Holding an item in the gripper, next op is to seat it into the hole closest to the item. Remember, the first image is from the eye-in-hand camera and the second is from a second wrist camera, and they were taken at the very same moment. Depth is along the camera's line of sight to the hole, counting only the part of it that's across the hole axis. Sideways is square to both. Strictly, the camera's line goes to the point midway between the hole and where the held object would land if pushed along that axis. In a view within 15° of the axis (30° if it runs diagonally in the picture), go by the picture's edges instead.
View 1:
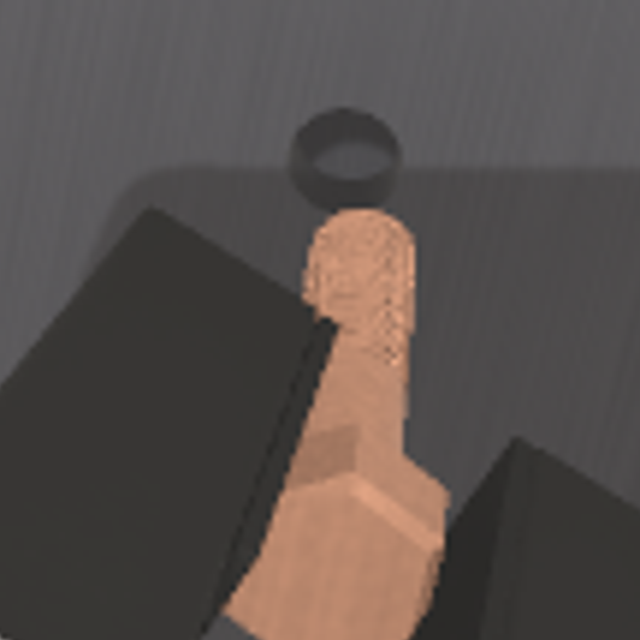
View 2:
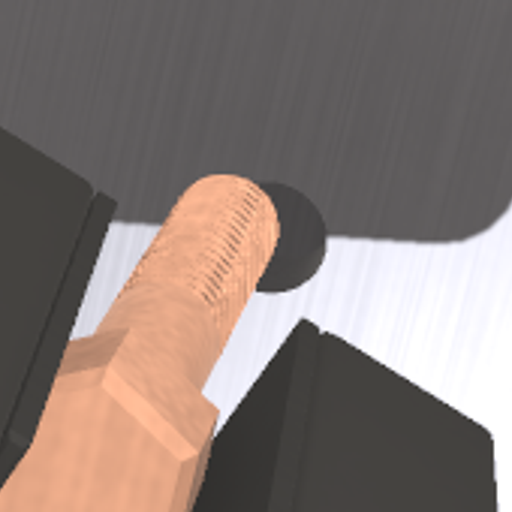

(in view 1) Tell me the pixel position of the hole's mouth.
(345, 162)
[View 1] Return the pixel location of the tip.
(362, 253)
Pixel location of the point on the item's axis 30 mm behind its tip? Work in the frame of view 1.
(332, 558)
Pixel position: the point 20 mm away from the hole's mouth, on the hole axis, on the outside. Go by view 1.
(318, 321)
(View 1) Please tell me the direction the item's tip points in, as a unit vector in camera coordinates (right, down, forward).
[-0.05, -0.34, 0.94]
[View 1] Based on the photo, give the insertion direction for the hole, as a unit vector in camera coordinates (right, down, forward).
[-0.04, -0.31, 0.95]
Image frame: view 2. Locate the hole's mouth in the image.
(268, 237)
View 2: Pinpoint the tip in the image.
(226, 223)
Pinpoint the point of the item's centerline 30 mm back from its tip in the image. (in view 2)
(88, 465)
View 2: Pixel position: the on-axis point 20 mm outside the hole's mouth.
(199, 391)
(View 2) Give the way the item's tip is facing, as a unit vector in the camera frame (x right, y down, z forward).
[0.13, -0.19, 0.97]
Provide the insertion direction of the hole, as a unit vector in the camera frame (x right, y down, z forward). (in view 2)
[0.11, -0.21, 0.97]
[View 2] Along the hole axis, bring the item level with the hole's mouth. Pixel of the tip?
(245, 185)
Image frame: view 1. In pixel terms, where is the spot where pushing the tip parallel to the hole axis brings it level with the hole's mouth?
(368, 210)
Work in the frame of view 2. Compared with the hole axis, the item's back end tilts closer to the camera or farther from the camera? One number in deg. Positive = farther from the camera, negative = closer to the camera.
-1
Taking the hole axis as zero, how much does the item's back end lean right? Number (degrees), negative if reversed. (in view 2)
-1
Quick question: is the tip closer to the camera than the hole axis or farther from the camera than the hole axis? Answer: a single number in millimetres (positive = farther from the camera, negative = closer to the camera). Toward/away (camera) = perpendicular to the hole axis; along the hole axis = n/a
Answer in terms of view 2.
-2
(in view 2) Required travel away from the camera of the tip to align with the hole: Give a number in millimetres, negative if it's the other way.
2
